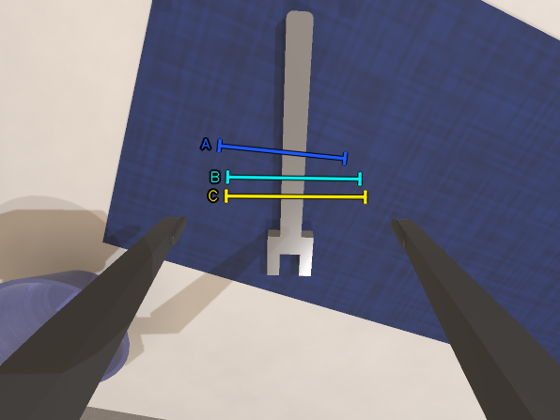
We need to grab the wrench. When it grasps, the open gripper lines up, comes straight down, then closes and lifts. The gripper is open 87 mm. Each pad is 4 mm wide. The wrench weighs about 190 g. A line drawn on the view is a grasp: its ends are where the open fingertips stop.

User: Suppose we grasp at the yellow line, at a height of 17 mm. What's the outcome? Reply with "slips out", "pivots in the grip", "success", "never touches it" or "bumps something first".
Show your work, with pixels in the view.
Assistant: Open fingertips: [226, 196] and [365, 197]
Way in: clear.
Between the pads: nothing. They close 9 mm short of it.
Answer: never touches it
